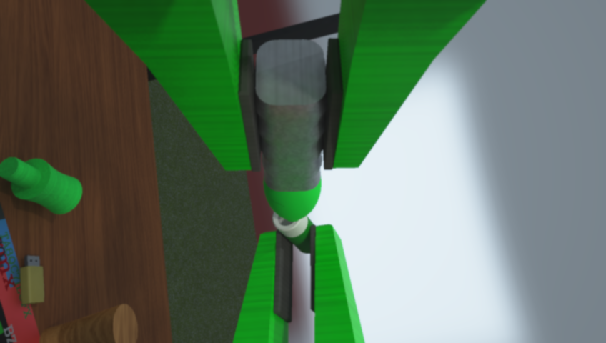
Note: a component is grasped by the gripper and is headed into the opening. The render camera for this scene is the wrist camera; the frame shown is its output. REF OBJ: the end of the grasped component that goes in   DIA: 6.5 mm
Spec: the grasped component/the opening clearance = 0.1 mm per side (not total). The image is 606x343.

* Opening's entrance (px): [286, 215]
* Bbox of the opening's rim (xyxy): [276, 205, 297, 225]
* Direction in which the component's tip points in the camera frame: [0.00, 0.47, 0.89]

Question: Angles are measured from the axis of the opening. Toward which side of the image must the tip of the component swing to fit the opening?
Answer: Right

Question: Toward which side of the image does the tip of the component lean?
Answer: Left
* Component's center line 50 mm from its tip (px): [291, 114]
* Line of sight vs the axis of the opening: 29 deg

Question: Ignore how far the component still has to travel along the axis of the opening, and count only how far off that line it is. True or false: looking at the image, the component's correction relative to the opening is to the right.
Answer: False

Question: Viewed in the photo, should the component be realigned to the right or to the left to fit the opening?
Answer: Left
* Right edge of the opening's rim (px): [297, 214]
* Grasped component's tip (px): [293, 211]
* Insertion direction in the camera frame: [0.31, 0.44, 0.84]
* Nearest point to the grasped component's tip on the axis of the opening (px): [282, 210]
